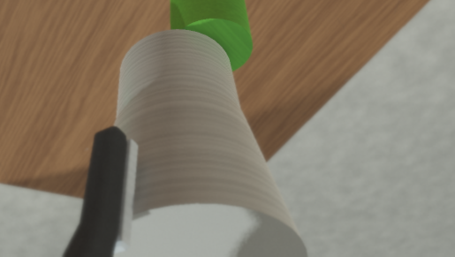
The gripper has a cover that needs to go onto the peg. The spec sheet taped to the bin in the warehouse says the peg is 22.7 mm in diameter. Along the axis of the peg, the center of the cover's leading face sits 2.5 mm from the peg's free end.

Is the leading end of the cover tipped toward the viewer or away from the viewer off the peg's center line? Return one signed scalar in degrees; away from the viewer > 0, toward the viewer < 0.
+8
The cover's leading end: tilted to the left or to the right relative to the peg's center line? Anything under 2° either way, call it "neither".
Left
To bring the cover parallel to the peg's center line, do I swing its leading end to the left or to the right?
Right
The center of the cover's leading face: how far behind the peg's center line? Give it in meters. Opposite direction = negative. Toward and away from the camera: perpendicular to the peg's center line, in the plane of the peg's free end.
+0.007
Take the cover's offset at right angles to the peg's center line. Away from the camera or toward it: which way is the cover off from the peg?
away
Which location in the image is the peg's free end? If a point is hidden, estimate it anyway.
[211, 49]
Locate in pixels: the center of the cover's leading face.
[175, 74]
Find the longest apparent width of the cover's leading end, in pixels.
111
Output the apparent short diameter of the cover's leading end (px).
85
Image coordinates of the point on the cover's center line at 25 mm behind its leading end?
[180, 141]
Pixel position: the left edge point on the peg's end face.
[170, 51]
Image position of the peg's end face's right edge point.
[252, 47]
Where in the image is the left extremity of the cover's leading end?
[120, 79]
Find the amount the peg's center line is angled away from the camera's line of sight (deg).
45
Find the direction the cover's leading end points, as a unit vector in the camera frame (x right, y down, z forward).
[-0.05, -0.59, 0.81]
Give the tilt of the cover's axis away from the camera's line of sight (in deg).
40
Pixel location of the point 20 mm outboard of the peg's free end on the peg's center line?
[217, 107]
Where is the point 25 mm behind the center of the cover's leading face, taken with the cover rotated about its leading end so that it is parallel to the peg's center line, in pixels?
[177, 151]
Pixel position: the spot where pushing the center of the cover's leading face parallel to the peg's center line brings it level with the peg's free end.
[175, 68]
